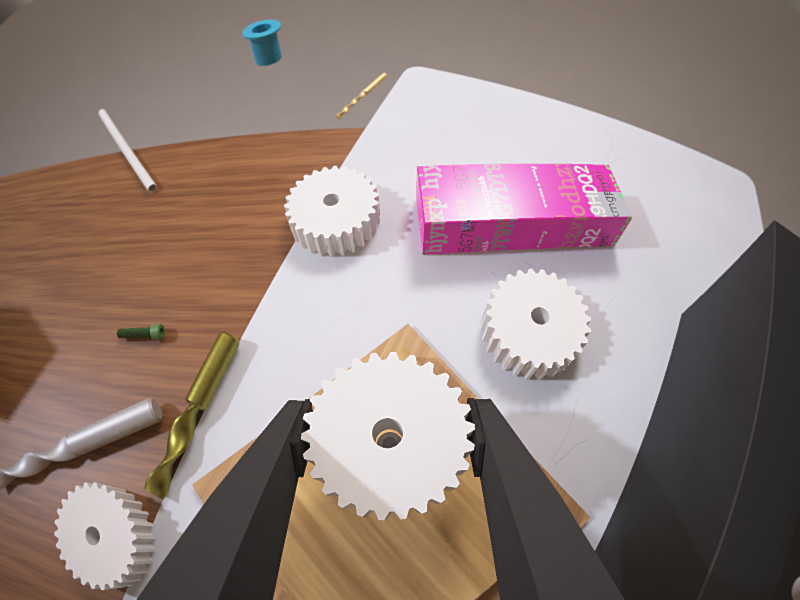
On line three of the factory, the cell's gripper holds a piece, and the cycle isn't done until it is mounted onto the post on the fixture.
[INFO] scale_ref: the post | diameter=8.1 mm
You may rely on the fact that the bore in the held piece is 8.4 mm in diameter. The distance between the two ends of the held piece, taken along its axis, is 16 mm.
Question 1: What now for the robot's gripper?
It's lined up and straight, so guide it straight on.
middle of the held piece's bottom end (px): (389, 442)
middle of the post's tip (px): (389, 443)
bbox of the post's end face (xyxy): [382, 436, 396, 450]
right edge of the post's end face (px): (396, 443)
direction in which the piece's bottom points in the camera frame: [0.01, 0.47, 0.88]
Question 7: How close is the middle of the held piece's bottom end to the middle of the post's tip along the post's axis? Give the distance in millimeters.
Can't tell exactly when looking along the axis: about 0 to 10 mm. A side view would settle it.
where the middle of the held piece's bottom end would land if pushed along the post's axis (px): (389, 443)
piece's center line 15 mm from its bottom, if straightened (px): (387, 433)
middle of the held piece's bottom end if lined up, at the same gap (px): (389, 443)
